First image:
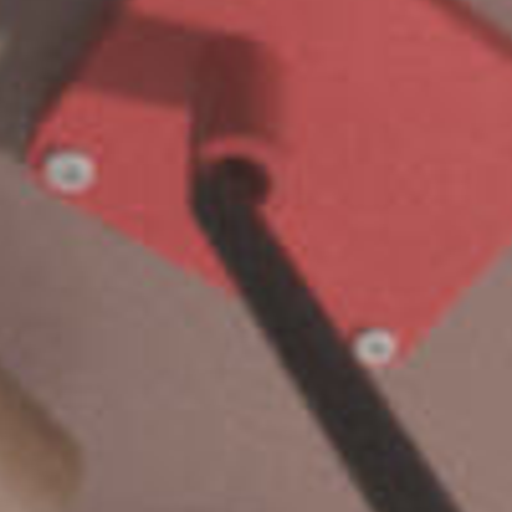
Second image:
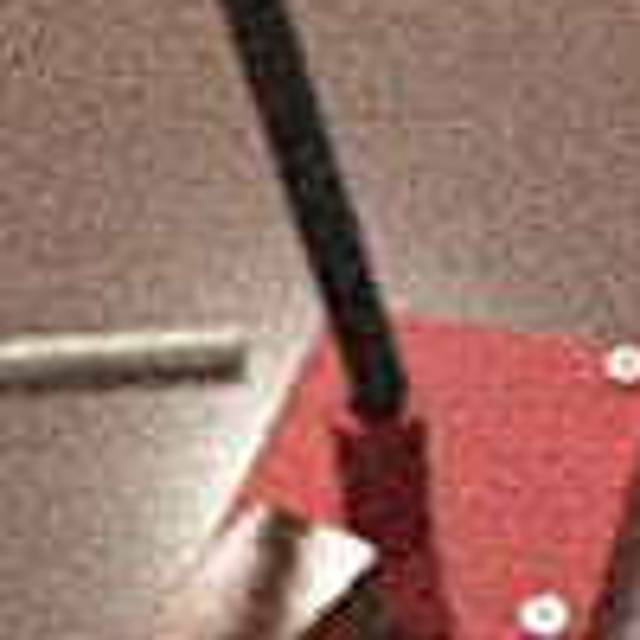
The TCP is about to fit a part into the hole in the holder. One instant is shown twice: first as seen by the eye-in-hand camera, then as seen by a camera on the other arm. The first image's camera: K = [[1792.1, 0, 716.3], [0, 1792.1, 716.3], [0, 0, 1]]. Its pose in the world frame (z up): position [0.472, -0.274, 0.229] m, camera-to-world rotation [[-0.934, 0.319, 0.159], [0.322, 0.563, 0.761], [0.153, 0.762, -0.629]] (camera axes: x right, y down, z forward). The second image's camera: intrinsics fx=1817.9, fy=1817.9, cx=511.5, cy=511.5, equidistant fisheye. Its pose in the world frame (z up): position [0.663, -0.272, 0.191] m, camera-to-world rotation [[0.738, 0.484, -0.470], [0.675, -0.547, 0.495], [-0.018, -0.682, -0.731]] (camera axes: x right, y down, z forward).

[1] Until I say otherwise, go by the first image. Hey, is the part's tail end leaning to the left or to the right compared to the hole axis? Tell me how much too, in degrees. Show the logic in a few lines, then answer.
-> Tip at (217, 200)
50 mm back along its center line: (356, 419)
If it were straight, that would be at (206, 488)
The difference has a component of 146.9 px to the right
At about 10.23 px/mm, that's 146.9 / 10.23 = 14.4 mm
Its tail end leans asin(14.4 / 50) = 17° that way, so its tip points to the left
Answer: 17° right
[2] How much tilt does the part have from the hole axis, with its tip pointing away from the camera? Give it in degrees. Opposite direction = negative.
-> +10
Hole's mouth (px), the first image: (238, 183)
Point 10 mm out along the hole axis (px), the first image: (236, 232)
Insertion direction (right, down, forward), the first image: [-0.15, -0.76, 0.63]
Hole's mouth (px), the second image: (376, 403)
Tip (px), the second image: (383, 396)
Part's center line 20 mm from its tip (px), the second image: (335, 252)
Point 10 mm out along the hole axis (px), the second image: (370, 342)
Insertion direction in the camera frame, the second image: [0.02, 0.68, 0.73]
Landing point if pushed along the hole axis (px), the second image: (385, 415)
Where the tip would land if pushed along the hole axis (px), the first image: (217, 185)
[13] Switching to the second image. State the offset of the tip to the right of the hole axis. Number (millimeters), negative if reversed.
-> +1.0
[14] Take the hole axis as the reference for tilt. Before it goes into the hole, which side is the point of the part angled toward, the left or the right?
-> It's angled toward the right.
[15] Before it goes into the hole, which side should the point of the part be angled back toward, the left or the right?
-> It should be angled back toward the left.
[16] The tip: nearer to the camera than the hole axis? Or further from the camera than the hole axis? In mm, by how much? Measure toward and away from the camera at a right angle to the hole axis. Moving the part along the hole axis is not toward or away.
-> 2.2 mm nearer
